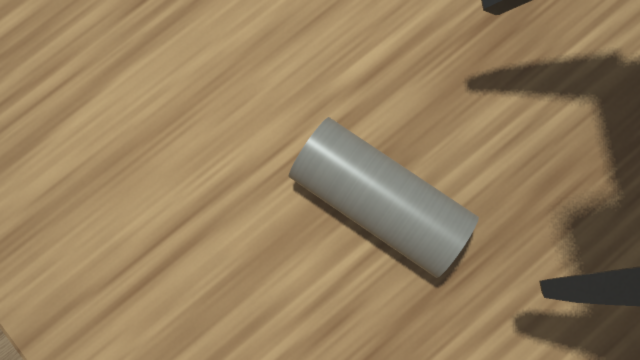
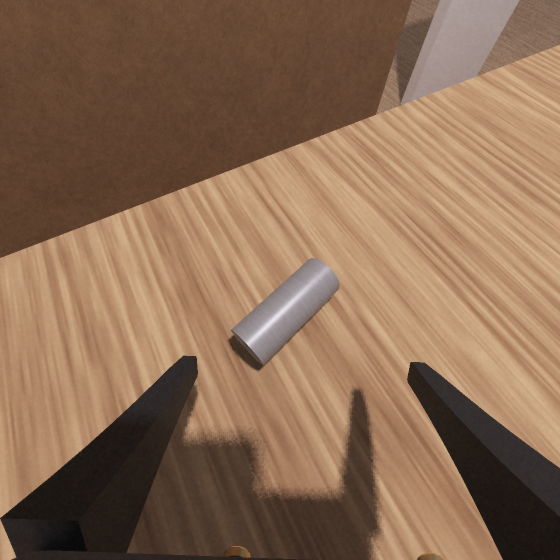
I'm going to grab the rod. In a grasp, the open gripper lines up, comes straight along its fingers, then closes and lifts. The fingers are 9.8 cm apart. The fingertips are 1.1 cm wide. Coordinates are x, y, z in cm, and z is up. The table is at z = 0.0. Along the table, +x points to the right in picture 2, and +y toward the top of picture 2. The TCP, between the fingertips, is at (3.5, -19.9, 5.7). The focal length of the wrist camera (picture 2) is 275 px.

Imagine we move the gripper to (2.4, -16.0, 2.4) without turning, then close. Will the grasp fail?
Yes
